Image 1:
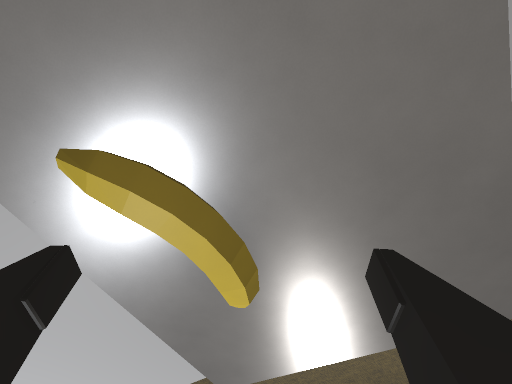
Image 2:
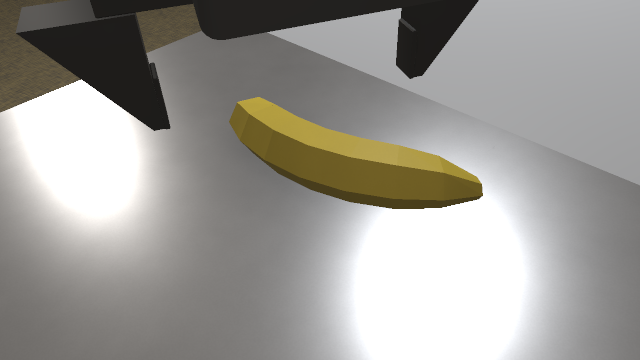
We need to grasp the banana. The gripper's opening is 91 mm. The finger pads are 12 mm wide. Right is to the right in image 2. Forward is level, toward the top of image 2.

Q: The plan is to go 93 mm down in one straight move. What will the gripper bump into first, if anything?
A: The banana
